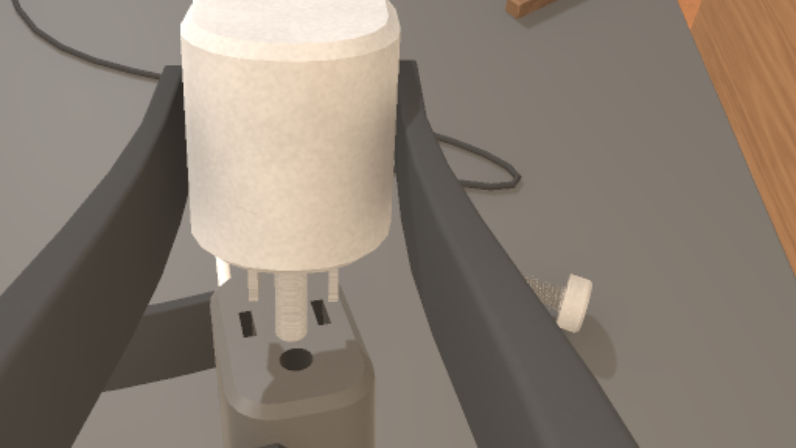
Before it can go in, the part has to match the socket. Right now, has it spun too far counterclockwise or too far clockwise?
clockwise
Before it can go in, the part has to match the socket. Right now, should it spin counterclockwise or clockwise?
counterclockwise
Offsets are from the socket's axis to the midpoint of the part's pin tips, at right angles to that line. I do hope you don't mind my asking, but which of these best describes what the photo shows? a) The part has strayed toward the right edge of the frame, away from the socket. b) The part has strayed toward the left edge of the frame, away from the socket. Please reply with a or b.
a
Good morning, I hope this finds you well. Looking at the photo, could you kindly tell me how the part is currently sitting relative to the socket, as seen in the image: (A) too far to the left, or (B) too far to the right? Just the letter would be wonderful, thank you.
B
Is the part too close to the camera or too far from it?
Too close
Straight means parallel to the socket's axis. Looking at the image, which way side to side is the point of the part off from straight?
Left
